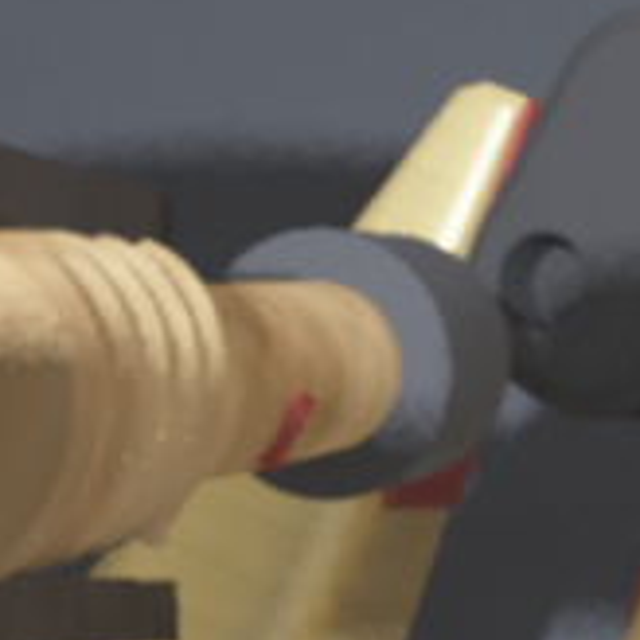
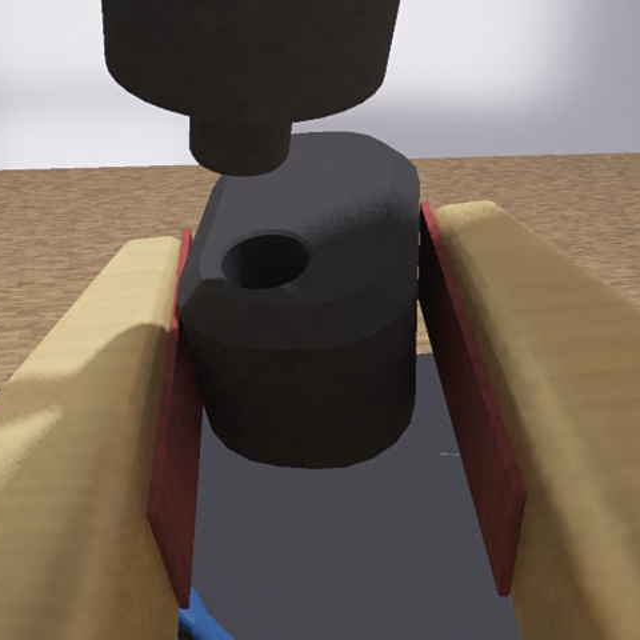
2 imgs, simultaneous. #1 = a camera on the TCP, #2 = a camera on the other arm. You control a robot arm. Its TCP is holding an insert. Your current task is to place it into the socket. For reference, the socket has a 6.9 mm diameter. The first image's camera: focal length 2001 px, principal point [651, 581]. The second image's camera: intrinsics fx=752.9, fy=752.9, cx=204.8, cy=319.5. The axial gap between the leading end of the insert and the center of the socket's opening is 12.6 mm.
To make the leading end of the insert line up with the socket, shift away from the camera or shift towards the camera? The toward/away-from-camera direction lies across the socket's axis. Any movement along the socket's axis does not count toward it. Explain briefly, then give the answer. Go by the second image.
The second image: tip at [238, 151], socket at [264, 257]
The first image: tip at [422, 353], socket at [539, 282]
Let g be the gap along the axis, d the offset away from the second image's camera, and s the offset to the right in the second image
s ≈ -0.6 mm
In the second image it looks 6.6 mm out along the axis: 0.8 g + 0.6 d = 6.6
In the first image it looks 5.7 mm across the axis (down is positive): -0.99 d + 0.13 s = 5.7
Solving: g = 12.6 mm, d = -5.8 mm
Final answer: Away

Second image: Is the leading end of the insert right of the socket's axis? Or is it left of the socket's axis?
Left

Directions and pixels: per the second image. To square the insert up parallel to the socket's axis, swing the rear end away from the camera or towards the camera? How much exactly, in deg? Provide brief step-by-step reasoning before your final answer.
If it were straight, the insert would be seen about 61° from end-on
It's seen about 60° from end-on
Its rear end leans 61 - 60 = 1° towards the camera, so its tip points away from the camera
Final answer: Away, 1°

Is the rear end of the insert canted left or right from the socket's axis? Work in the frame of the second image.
Right
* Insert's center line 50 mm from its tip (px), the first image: [24, 406]
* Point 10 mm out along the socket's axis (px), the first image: [472, 271]
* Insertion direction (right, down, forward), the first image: [0.39, -0.07, 0.92]
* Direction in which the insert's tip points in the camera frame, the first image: [0.21, -0.15, 0.96]
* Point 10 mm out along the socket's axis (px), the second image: [247, 141]
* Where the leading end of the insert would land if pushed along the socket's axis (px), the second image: [263, 307]
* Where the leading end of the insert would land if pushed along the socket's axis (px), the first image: [510, 359]
